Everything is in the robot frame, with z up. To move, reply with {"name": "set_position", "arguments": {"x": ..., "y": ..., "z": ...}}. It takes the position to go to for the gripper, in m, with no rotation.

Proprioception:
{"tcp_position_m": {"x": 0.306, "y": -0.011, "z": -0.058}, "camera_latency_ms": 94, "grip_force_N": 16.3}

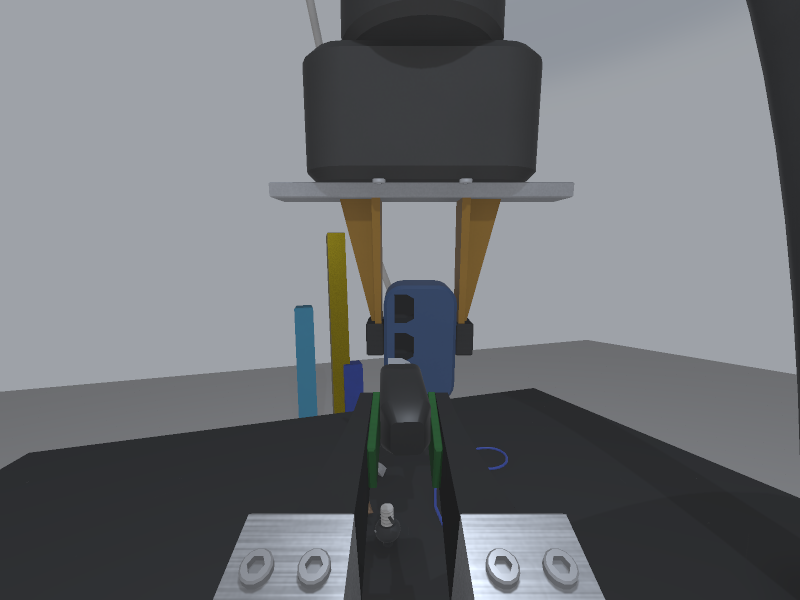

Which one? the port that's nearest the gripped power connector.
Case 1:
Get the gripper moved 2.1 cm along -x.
{"name": "set_position", "arguments": {"x": 0.285, "y": -0.011, "z": -0.058}}
